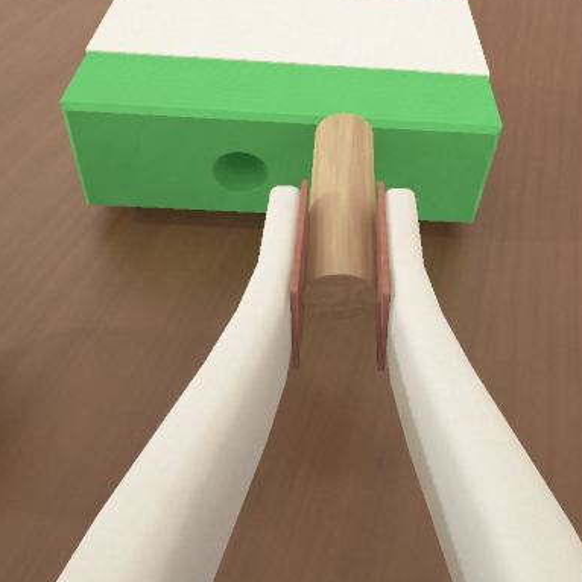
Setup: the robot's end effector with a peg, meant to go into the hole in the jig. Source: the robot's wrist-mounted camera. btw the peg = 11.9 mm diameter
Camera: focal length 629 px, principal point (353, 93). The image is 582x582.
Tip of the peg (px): (344, 135)
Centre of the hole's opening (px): (240, 172)
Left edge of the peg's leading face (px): (315, 132)
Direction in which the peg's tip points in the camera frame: [0.00, -0.61, 0.79]
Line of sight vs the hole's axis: 46°
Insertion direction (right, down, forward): [-0.01, -0.62, 0.79]
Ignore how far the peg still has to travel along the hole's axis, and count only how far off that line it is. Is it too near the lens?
Yes
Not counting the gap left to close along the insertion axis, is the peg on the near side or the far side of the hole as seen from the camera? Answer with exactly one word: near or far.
near
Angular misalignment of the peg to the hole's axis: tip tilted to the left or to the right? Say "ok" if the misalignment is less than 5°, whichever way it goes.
ok
